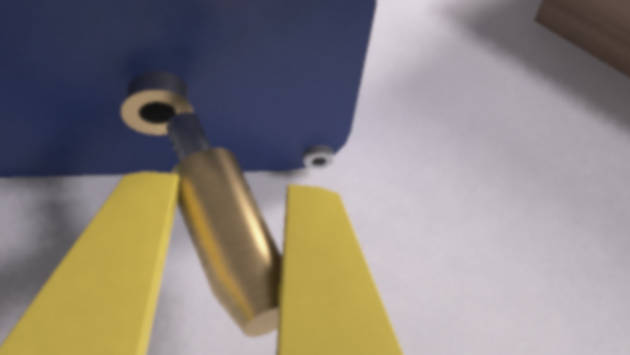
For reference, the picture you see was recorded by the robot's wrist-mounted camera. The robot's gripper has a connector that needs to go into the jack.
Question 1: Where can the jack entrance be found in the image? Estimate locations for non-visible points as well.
(157, 112)
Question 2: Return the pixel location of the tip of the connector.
(180, 119)
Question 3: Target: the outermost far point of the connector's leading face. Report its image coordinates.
(180, 127)
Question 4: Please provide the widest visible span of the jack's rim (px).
38 px
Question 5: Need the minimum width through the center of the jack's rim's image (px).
23 px
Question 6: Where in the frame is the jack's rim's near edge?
(157, 100)
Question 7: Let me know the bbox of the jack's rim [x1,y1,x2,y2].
[138, 100, 176, 124]
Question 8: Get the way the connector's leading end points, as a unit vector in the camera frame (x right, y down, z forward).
[-0.40, -0.71, 0.58]
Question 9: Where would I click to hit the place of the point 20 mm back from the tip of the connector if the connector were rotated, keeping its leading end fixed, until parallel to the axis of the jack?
(179, 227)
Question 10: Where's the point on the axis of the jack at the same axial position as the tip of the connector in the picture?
(156, 121)
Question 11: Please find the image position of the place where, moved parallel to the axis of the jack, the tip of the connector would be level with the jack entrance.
(180, 110)
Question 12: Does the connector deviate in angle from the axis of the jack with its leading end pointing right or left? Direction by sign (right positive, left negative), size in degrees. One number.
-19
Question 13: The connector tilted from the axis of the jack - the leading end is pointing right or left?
Left
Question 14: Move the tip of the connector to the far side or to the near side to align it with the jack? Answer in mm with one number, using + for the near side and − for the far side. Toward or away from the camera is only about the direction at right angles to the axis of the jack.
-0.6
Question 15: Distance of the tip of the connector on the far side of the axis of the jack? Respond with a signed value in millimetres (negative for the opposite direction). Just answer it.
-0.6
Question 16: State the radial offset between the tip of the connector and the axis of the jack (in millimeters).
3.8 mm
